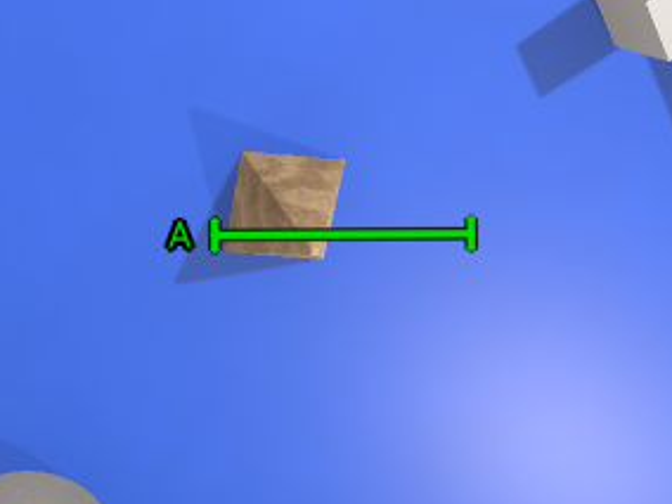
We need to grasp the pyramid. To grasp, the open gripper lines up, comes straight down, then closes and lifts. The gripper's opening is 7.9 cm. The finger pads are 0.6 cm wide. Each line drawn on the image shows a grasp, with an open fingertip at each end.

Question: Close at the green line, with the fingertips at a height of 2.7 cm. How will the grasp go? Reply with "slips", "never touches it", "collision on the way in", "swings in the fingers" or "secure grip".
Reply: secure grip
